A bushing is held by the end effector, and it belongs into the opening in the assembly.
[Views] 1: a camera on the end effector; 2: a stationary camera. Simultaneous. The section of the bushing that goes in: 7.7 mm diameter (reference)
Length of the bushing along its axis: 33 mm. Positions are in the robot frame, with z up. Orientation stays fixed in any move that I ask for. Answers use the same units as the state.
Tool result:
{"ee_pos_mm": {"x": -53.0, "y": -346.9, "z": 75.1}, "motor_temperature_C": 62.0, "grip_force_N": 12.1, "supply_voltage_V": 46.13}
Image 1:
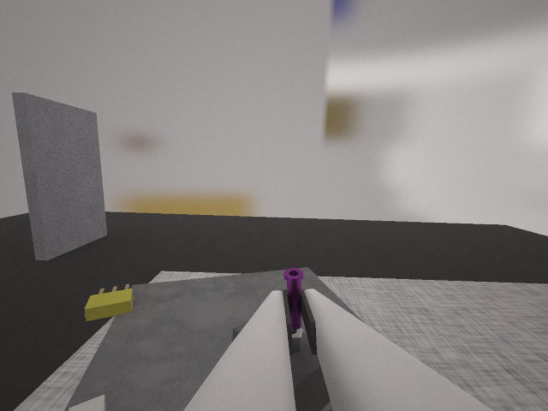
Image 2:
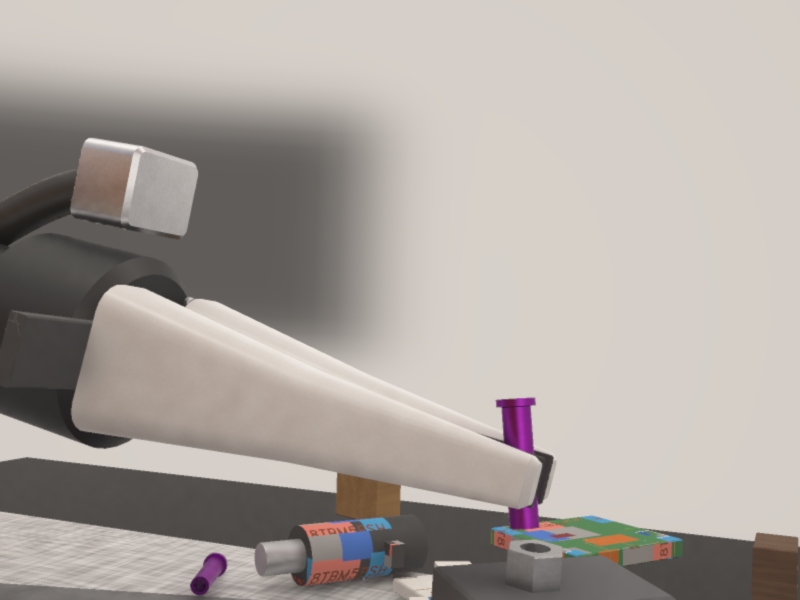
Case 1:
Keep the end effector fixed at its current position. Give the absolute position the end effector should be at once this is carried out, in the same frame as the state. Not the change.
{"x": -53.0, "y": -346.9, "z": 75.1}
